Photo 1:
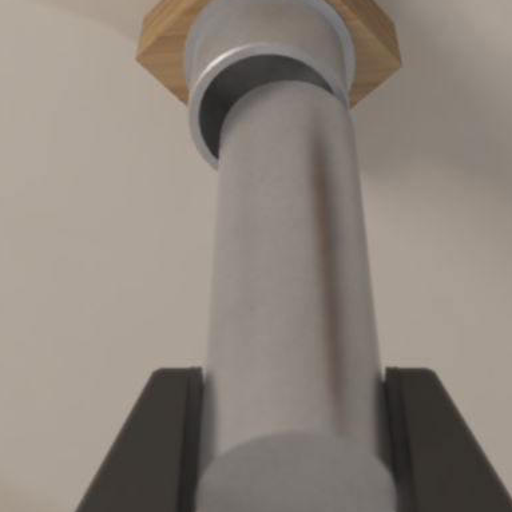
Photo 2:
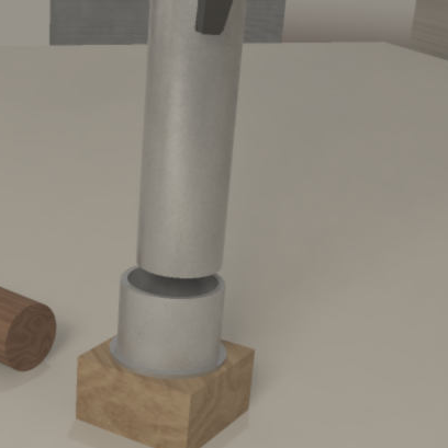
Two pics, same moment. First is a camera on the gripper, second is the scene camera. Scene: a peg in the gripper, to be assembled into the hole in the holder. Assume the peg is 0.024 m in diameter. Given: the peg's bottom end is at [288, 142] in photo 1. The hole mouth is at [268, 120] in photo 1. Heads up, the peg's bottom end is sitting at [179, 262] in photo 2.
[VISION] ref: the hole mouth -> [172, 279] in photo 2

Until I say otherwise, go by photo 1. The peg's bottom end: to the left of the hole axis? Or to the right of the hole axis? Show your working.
Leading end at [288, 142], hole at [268, 120]
Gap along the axis ≈ 3.7 mm
Pushed straight in, it lands at [287, 132]
Its miss has a component of 18.7 px right
Scale that way ≈ 5.6 px/mm
Offset = 18.7 / 5.6 = 3.3 mm
Answer: right
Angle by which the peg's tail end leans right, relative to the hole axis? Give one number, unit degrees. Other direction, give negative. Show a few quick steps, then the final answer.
Leading end at [288, 142]
50 mm back along its center line: [291, 320]
If it were straight, that would be at [291, 320]
The difference has a component of 0.0 px left
At about 7.0 px/mm, that's 0.0 / 7.0 = 0.0 mm
Its tail end leans asin(0.0 / 50) = 0° that way
Answer: 0
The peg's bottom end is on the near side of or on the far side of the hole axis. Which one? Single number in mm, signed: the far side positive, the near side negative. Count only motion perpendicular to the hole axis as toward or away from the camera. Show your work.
Photo 1: leading end at [288, 142], hole at [268, 120]
Photo 2: leading end at [179, 262], hole at [172, 279]
Let g be the gap along the axis, d the offset away from photo 1's camera, and s the offset to the right in photo 1
s ≈ 3.3 mm
In photo 1 it looks 3.9 mm out along the axis: 0.48 g + 0.88 d - 0.02 s = 3.9
In photo 2 it looks 4.9 mm out along the axis: 0.93 g + 0.11 d + 0.34 s = 4.9
Solving: g = 3.8 mm, d = 2.4 mm
Answer: 2.4
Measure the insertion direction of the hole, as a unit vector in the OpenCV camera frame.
[0.00, -0.67, 0.75]
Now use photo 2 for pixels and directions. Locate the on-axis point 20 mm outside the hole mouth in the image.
[177, 210]
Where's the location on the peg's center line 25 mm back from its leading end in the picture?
[185, 174]
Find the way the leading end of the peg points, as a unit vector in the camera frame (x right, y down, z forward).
[-0.03, 0.92, 0.40]
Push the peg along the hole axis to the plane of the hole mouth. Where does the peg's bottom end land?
[178, 274]
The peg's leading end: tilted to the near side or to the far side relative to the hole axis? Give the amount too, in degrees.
0°
